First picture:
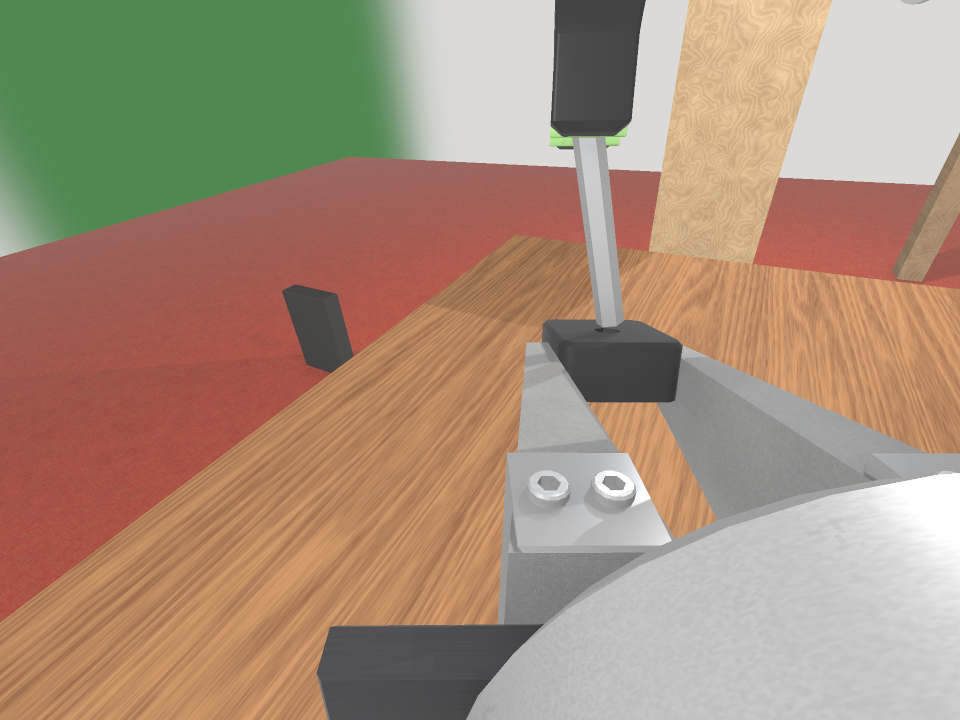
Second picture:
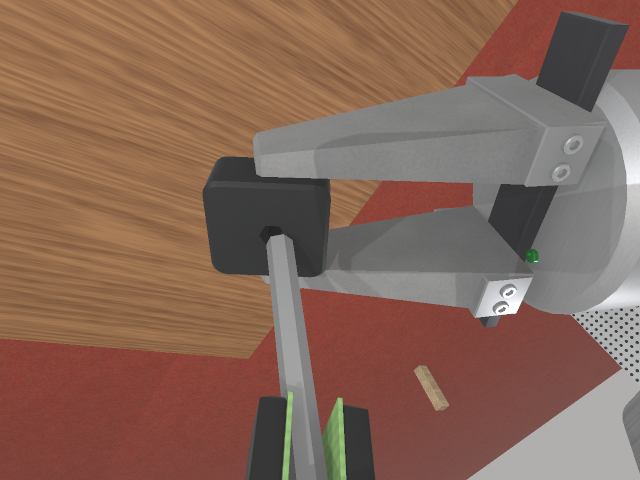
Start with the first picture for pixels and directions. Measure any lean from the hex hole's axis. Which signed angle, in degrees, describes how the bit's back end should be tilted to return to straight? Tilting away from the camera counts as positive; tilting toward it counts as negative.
+14°
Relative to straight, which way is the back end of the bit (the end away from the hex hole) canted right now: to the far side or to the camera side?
Camera side
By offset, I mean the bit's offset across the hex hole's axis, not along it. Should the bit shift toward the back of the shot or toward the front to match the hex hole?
Toward the back
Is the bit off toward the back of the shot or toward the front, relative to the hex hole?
Toward the front
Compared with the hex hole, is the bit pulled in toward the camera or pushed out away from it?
Pulled in
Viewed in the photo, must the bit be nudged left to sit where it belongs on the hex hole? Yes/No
Yes
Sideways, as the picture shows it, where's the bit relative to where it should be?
Too far right
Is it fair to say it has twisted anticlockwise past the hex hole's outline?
Yes
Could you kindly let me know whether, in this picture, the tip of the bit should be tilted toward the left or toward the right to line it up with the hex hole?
The tip should be tilted toward the left.
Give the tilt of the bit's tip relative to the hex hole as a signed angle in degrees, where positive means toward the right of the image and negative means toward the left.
+11°
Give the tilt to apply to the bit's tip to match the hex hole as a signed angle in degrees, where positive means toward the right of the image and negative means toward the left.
-11°
